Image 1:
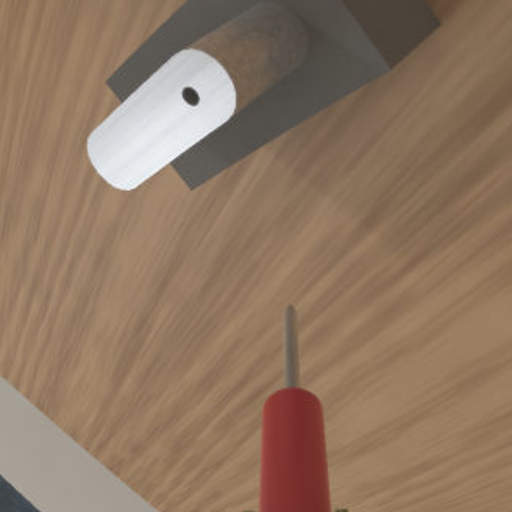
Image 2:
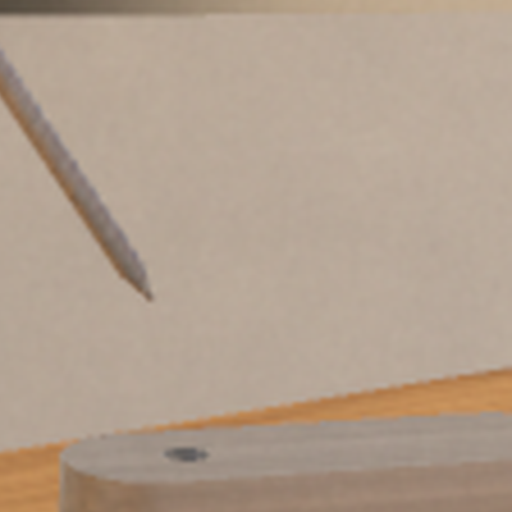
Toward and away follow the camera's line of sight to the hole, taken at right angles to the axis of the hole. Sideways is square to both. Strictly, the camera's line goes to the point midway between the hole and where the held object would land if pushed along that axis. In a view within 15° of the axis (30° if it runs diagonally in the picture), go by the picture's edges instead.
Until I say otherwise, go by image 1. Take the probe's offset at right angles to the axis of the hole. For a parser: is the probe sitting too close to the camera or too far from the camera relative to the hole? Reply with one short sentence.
It is too far from the camera.
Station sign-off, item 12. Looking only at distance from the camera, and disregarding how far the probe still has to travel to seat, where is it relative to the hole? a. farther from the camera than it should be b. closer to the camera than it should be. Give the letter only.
a
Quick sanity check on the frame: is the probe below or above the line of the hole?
Below
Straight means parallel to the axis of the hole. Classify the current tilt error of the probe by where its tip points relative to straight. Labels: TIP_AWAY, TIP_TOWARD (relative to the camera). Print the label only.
TIP_AWAY
